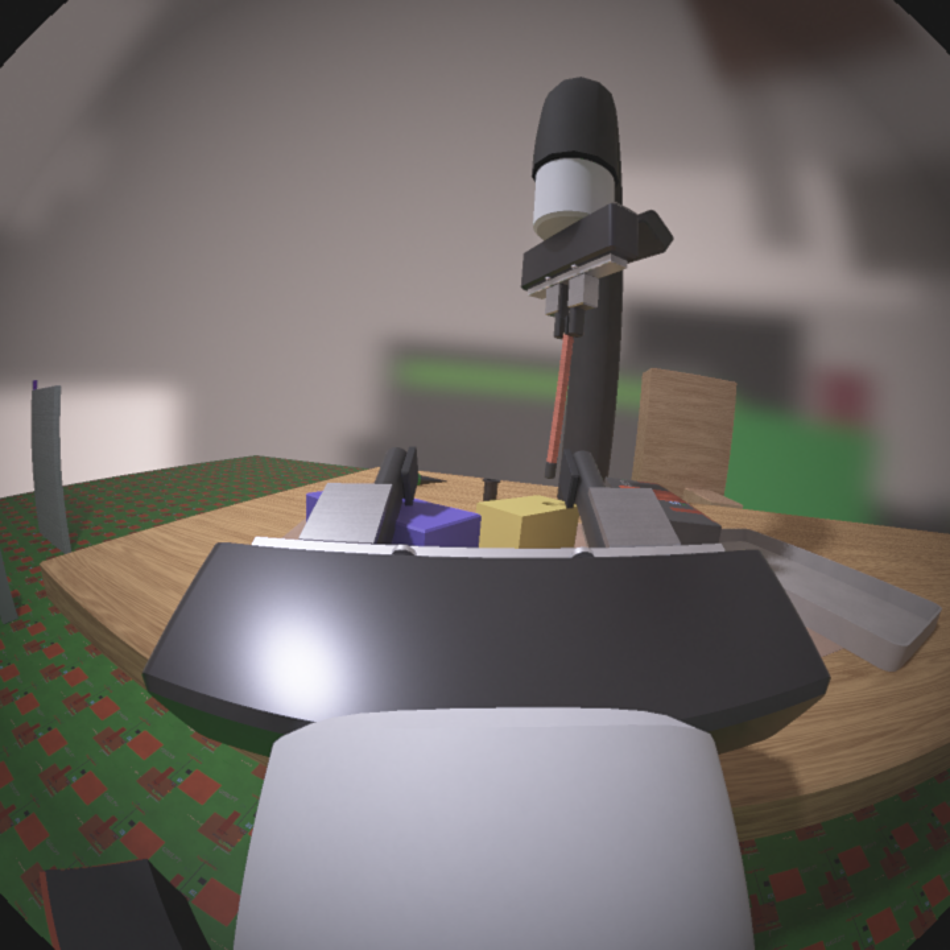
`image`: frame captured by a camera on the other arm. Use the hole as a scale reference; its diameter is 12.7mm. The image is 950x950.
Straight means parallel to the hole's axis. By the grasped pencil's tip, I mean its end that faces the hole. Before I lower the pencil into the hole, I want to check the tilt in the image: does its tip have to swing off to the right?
Yes
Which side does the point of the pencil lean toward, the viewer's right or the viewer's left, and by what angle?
The viewer's left, 2°
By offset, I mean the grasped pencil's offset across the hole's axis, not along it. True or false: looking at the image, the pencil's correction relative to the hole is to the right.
True
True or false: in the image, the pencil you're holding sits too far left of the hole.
True
